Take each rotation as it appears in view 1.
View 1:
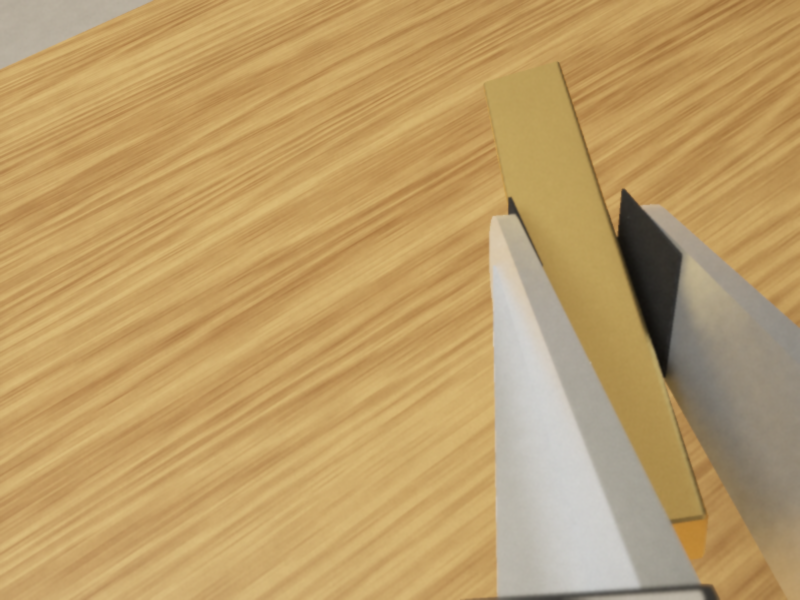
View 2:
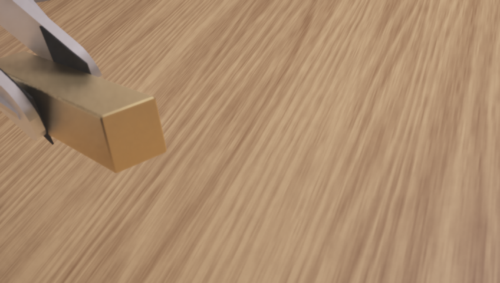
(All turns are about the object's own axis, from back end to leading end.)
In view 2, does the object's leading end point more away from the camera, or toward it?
toward

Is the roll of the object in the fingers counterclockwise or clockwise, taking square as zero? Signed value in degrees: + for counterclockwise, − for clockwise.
14
